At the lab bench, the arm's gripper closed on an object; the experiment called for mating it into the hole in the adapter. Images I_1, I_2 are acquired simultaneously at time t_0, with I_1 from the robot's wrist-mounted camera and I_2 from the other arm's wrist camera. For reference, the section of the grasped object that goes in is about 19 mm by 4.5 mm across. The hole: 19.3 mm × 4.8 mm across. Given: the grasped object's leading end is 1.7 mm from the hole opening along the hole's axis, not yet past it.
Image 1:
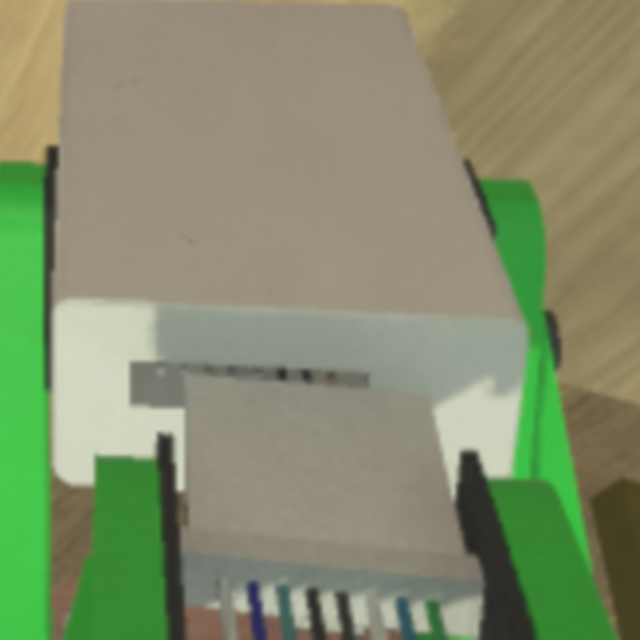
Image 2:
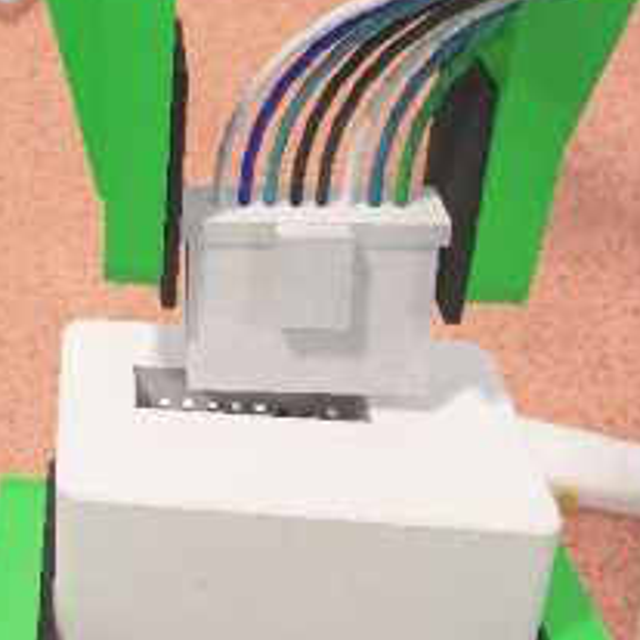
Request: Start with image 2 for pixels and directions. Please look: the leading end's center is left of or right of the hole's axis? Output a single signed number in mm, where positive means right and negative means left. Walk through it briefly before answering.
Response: Leading end at (301, 375), hole at (249, 393)
Gap along the axis ≈ 1.7 mm
Pushed straight in, it lands at (300, 391)
Its miss has a component of 50.9 px right
Scale that way ≈ 12.39 px/mm
Offset = 50.9 / 12.39 = 4.1 mm
Answer: +4.1
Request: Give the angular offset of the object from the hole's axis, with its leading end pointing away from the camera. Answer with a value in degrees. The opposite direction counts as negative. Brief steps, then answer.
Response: If it were straight, the object would be seen about 48° from end-on
It's seen about 48° from end-on
Its back end leans 48 - 48 = 0°
Answer: 0
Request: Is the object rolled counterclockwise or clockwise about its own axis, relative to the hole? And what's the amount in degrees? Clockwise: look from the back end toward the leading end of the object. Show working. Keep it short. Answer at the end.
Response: Across its leading end, its midline runs from (187, 372) to (418, 378)
Matched to the hole, that would run from (187, 372) to (418, 378)
So it's rolled about 0°
Answer: 0°
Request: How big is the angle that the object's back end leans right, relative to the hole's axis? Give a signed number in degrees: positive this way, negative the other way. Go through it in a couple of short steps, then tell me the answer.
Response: Leading end at (301, 375)
10 mm back along its center line: (305, 276)
If it were straight, that would be at (311, 278)
The difference has a component of 6.4 px left
At about 12.96 px/mm, that's 6.4 / 12.96 = 0.5 mm
Its back end leans asin(0.5 / 10) = 3° that way, so its leading end points right
Answer: -3
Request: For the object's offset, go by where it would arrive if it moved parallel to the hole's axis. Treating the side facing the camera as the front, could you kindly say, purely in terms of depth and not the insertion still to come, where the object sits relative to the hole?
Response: Behind it
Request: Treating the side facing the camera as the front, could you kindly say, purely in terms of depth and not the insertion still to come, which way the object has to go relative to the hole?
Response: Toward the front
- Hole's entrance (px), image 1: (247, 389)
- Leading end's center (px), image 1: (304, 403)
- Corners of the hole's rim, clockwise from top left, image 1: (129, 360), (370, 372), (366, 418), (128, 406)
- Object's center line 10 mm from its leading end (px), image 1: (316, 508)
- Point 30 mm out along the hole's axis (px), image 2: (274, 81)
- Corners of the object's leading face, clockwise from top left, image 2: (185, 353), (411, 359), (425, 398), (189, 392)
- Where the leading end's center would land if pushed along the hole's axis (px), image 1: (301, 386)
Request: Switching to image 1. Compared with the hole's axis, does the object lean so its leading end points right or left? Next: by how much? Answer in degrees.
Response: 3° right
